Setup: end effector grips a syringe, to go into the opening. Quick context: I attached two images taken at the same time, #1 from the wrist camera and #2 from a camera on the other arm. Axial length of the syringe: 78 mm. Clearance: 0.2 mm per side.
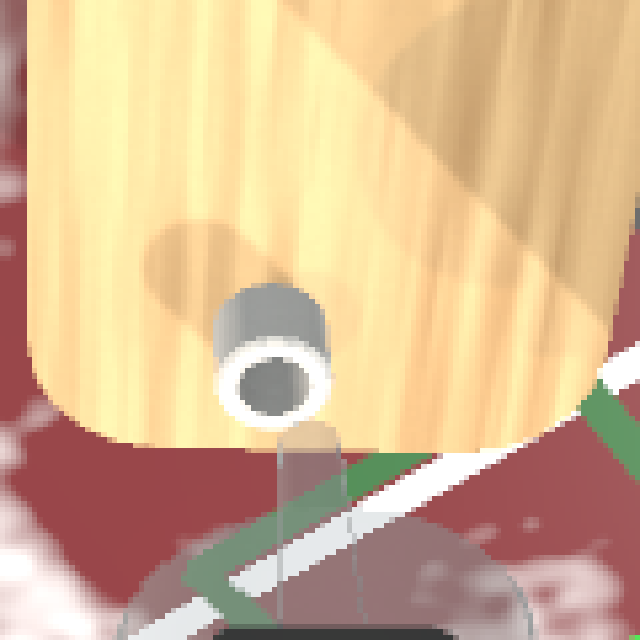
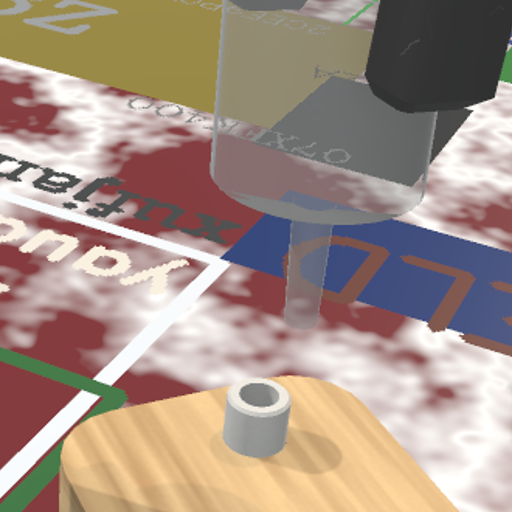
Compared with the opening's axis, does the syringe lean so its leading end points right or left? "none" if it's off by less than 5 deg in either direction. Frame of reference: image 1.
none

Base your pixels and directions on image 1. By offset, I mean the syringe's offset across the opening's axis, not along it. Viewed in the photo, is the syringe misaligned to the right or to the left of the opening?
Right

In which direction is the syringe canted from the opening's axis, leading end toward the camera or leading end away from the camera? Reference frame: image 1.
Toward

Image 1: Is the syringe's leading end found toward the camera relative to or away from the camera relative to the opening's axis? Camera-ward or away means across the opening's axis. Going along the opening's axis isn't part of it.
Toward

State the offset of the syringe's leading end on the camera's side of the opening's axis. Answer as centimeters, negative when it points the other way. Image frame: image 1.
0.9

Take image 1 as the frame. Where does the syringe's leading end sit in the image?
(309, 442)

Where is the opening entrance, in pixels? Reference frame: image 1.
(274, 387)

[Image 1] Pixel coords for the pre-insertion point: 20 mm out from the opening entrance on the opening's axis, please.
(289, 579)

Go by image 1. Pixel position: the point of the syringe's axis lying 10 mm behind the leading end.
(317, 554)

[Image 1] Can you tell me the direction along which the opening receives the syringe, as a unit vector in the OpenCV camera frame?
[-0.06, -0.61, 0.79]

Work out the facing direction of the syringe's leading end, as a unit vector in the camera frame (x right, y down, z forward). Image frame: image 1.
[-0.05, -0.64, 0.77]

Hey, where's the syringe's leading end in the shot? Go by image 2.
(300, 320)

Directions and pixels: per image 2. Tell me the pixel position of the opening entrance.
(259, 394)

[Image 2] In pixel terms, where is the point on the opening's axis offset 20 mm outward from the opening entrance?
(275, 261)

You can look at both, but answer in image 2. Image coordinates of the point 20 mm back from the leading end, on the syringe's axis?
(318, 164)

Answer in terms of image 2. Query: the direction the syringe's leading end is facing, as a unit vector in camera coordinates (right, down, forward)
[-0.08, 0.90, 0.44]

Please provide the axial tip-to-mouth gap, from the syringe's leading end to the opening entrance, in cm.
1.7

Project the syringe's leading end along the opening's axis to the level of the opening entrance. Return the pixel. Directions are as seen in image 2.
(285, 436)

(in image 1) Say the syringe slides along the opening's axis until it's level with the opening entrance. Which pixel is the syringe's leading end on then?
(294, 286)

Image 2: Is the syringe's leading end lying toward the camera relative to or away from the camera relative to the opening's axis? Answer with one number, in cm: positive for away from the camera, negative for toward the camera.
-0.8

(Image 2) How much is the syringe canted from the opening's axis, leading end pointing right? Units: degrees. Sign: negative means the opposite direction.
1
